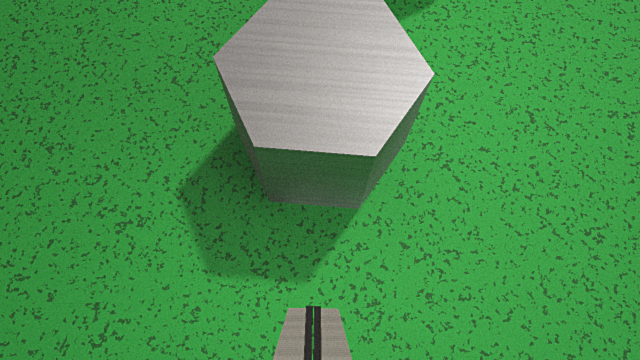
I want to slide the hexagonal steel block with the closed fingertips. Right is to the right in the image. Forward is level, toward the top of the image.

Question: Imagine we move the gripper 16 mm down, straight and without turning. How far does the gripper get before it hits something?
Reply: All the way
